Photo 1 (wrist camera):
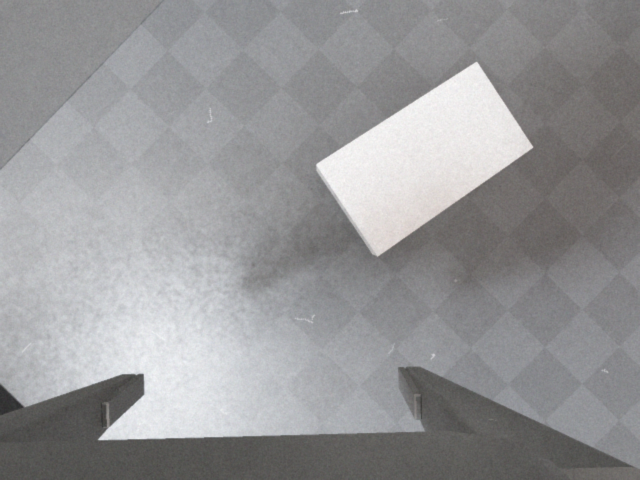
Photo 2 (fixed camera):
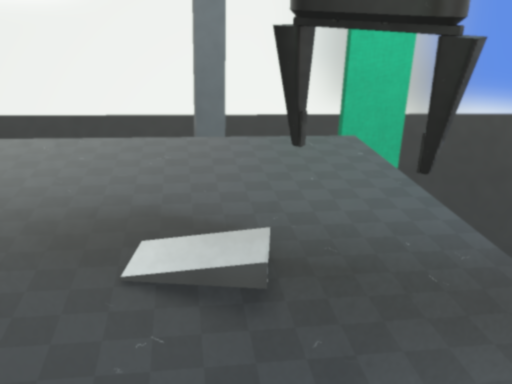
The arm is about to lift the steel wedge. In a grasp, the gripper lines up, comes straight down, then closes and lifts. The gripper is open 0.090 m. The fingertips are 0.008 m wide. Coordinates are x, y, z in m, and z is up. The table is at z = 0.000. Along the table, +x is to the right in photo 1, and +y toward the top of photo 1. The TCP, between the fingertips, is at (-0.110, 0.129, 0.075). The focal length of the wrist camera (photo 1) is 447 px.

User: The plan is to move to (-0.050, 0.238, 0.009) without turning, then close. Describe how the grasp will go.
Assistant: It slips out of the fingers as they lift.

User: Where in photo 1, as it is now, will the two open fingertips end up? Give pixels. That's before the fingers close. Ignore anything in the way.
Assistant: (315, 120) and (496, 115)

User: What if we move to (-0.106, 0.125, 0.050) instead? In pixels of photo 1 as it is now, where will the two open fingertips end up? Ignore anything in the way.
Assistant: (180, 373) and (399, 367)

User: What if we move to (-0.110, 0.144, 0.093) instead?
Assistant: (122, 356) and (408, 348)

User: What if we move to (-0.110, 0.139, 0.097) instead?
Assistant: (116, 376) and (411, 368)

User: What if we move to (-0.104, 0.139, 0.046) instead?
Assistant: (185, 337) and (400, 332)

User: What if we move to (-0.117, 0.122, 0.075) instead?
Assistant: (126, 403) and (379, 397)

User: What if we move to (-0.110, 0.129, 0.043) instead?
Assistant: (174, 358) and (384, 352)

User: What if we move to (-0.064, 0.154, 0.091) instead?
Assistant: (272, 322) and (554, 315)

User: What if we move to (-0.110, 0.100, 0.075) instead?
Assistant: (145, 465) and (397, 458)
